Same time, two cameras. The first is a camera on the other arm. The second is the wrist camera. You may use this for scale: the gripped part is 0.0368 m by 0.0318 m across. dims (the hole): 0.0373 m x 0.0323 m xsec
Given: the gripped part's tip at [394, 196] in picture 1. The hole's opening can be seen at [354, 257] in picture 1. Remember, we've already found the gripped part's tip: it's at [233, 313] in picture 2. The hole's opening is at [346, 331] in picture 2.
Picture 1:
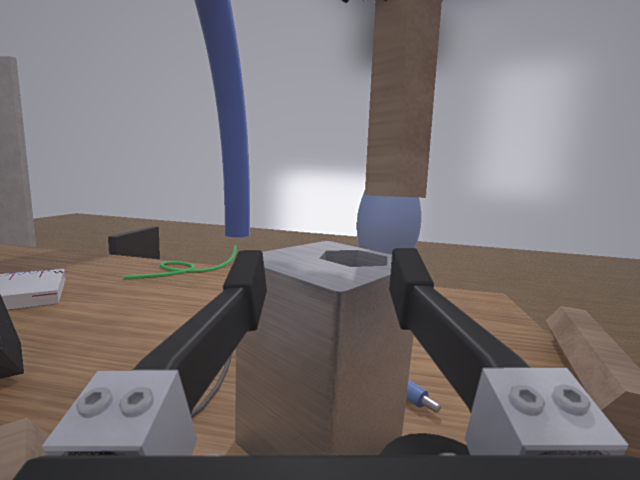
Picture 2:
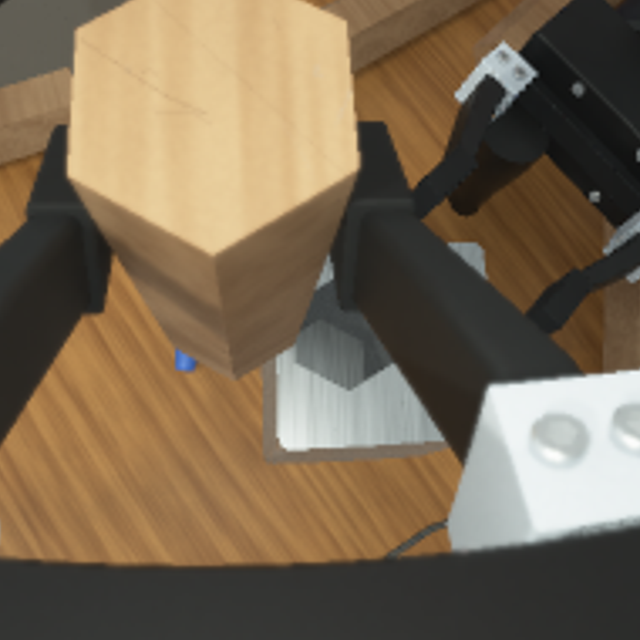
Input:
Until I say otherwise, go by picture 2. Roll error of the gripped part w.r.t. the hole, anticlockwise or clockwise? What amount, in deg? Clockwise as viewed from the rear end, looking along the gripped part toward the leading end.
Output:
0°
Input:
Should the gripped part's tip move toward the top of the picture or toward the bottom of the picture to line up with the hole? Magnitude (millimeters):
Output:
0 mm
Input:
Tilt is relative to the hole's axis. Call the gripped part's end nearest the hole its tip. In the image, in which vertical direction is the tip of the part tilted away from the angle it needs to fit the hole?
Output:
Up
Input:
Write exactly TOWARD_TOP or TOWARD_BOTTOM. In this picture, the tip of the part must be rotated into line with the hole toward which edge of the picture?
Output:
TOWARD_BOTTOM
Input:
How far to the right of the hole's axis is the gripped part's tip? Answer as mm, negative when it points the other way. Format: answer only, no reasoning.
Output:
-35
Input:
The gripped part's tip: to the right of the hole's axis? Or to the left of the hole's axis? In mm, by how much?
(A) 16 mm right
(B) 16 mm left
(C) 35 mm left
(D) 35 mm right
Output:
C
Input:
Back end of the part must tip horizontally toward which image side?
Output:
Right
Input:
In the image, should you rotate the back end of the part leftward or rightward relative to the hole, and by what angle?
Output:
Rightward, 2°
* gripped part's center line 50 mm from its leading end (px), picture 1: [400, 102]
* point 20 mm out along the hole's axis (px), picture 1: [357, 217]
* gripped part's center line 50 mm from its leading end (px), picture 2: [229, 271]
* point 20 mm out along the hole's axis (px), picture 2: [356, 316]
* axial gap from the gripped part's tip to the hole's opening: 30 mm
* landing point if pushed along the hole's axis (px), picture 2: [232, 335]
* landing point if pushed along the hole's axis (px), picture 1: [389, 248]
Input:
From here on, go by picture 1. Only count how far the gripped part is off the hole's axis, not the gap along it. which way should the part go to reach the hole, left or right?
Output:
left
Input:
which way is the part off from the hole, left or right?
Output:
right
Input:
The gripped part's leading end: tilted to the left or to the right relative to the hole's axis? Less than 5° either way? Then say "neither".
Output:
neither
